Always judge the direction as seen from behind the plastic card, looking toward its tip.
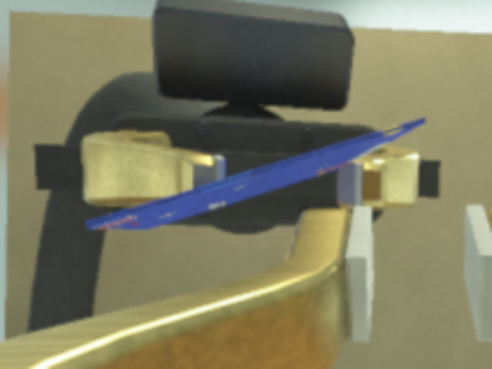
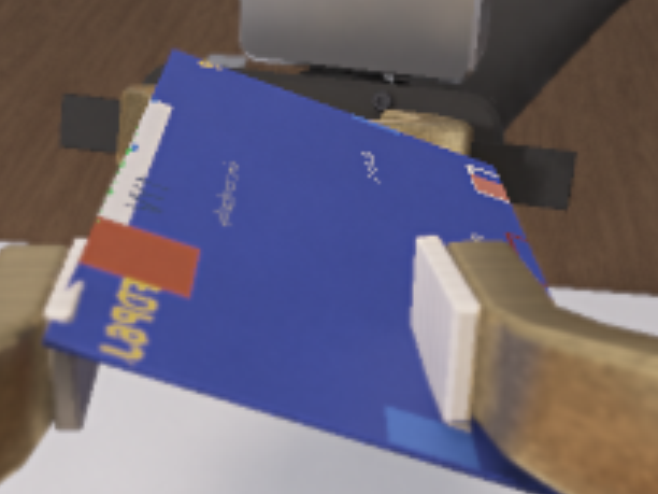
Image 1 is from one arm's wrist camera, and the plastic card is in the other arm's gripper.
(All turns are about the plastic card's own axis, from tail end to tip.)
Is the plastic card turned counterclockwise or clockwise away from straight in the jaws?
clockwise
